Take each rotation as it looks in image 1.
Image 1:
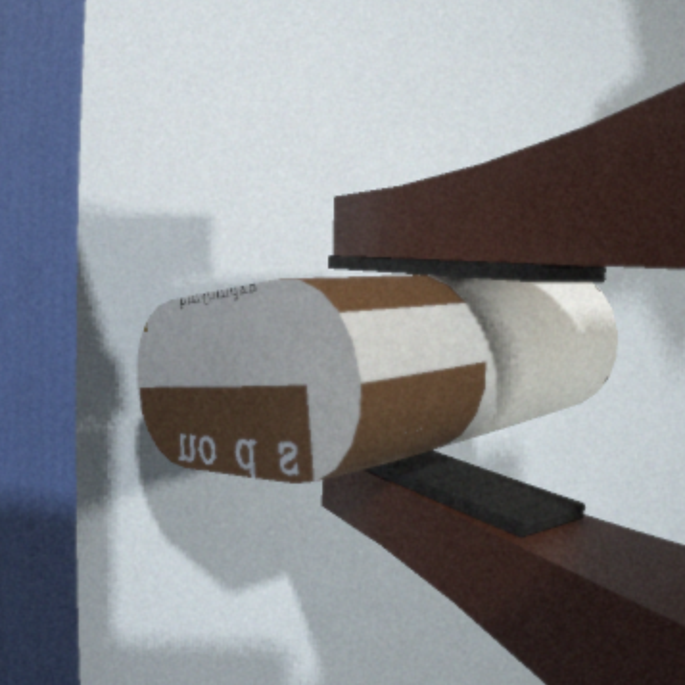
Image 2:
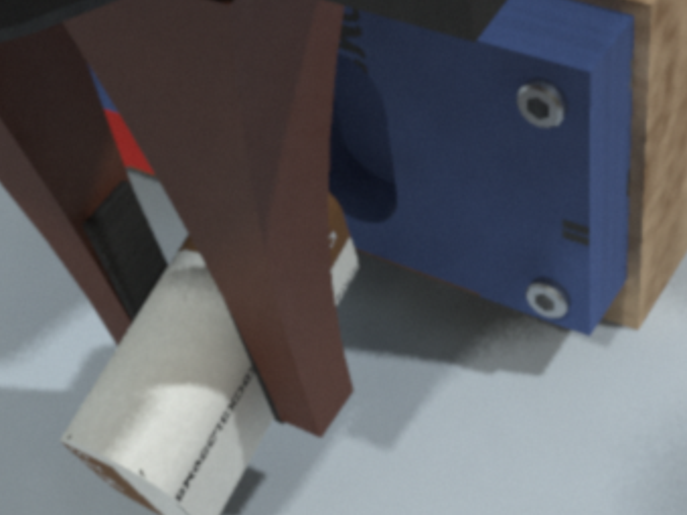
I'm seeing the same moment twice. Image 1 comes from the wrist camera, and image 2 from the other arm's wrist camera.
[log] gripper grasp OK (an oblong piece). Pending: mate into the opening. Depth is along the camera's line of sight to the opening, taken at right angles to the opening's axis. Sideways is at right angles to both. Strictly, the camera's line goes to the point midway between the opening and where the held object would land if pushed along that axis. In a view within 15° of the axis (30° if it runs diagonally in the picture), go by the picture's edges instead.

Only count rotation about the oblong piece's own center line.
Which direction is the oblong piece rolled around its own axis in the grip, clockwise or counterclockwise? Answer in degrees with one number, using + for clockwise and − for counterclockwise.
-10
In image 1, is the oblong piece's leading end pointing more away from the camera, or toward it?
toward
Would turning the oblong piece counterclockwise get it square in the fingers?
no
